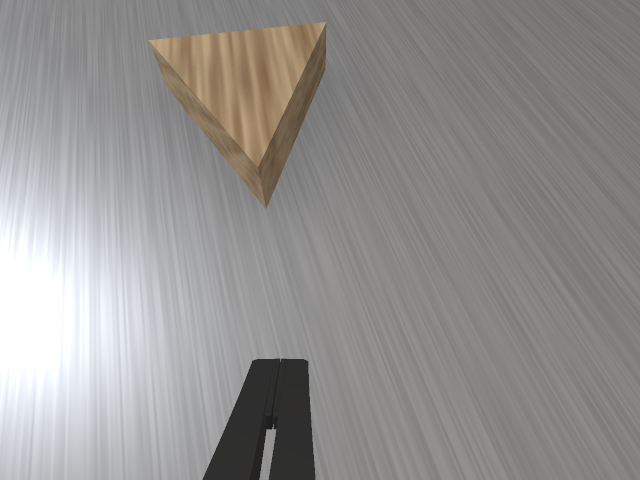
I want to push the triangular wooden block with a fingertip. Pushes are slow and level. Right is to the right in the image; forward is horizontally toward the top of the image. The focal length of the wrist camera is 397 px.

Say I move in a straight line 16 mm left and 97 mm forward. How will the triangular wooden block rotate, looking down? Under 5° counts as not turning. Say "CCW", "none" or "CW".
none

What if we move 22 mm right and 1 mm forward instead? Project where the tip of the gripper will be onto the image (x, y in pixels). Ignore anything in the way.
[366, 361]

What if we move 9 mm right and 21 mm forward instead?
[317, 290]

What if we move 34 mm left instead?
[148, 364]
